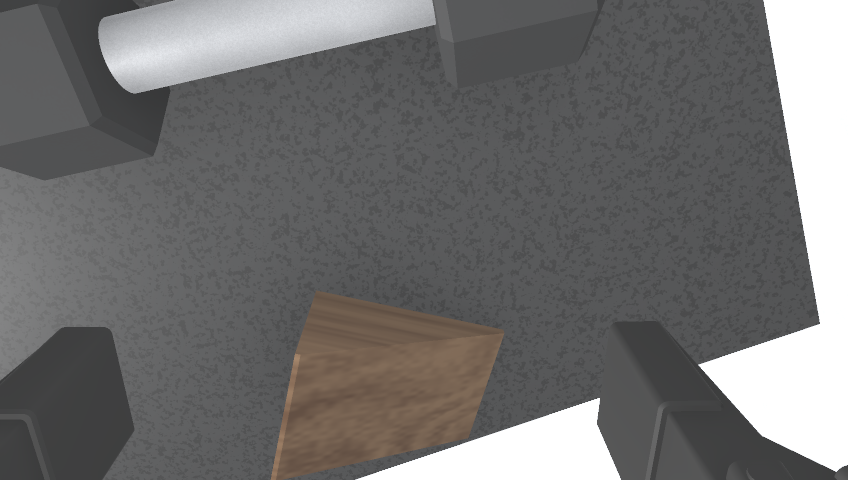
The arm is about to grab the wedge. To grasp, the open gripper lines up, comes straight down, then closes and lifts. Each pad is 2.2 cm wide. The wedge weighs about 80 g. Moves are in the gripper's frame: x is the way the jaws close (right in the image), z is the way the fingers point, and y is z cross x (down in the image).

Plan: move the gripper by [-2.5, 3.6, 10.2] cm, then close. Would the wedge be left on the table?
Yes
